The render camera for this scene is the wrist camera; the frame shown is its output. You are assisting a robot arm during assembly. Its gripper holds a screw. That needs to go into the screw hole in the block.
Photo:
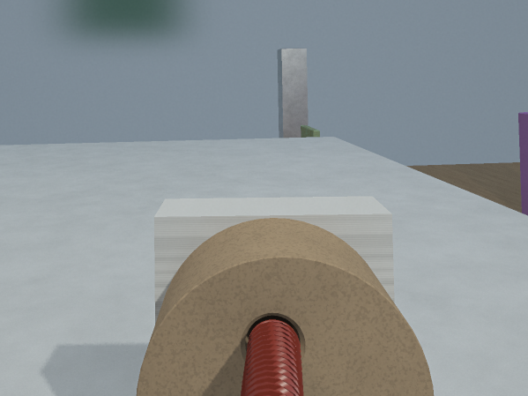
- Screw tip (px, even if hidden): (273, 345)
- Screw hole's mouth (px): (273, 345)
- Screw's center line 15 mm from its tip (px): (272, 374)
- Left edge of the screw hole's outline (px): (245, 349)
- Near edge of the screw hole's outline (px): (269, 317)
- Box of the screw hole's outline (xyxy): [245, 317, 300, 374]
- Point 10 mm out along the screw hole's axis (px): (275, 364)
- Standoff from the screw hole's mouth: 3 mm
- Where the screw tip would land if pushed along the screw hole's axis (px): (273, 339)
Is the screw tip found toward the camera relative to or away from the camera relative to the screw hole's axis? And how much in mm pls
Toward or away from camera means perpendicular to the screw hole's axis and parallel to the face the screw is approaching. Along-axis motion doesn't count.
2 mm toward
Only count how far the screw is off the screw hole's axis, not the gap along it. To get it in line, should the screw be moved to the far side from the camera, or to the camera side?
To the far side from the camera, 2 mm.
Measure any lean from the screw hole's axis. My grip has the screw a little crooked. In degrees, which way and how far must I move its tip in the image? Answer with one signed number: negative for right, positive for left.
5°
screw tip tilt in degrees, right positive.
5
